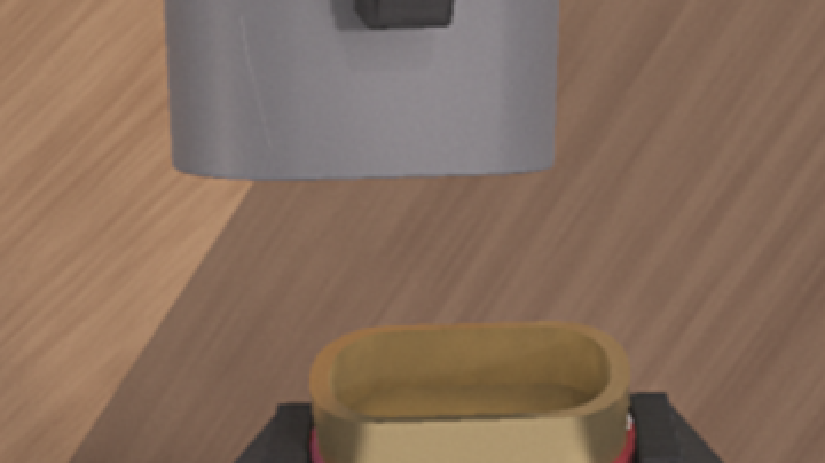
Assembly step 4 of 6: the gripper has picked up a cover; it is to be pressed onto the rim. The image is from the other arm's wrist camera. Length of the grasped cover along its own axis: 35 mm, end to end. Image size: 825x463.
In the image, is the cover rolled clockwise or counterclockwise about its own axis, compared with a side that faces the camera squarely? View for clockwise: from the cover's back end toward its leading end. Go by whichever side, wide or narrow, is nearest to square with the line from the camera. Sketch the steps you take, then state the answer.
Across its leading end, its midline runs from (173, 169) to (542, 160)
Square to the camera, that would run from (173, 162) to (556, 166)
So it's rolled about 16° counterclockwise
Final answer: counterclockwise
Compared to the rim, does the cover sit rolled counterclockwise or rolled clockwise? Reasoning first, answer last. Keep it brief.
Across its leading end, its midline runs from (173, 169) to (542, 160)
Matched to the rim, that would run from (177, 161) to (558, 168)
So it's rolled about 21° counterclockwise
Final answer: counterclockwise
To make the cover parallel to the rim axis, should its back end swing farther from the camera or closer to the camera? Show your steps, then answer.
If it were straight, the cover would be seen about 63° from end-on
It's seen about 83° from end-on
Its back end leans 83 - 63 = 20° farther from the camera, so its leading end points closer to the camera
Final answer: closer
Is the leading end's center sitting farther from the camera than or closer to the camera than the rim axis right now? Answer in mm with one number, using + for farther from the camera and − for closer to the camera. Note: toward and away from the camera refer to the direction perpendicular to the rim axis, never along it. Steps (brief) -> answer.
Leading end at (368, 164), rim at (470, 369)
Gap along the axis ≈ 26.2 mm
Pushed straight on, it lands at (383, 324)
Its miss has a component of 50.8 px farther from the camera
Scale that way ≈ 4.1 px/mm
Offset = 50.8 / 4.1 = 12.4 mm
Final answer: 12.4
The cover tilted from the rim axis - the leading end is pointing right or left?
left
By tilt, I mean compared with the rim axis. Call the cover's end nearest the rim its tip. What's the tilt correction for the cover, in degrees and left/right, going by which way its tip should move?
4° right
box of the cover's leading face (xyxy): [171, 151, 553, 181]
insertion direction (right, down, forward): [0.01, 0.81, 0.59]
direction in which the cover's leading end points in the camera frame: [-0.02, 0.96, 0.26]
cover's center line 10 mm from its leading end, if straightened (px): (362, 95)
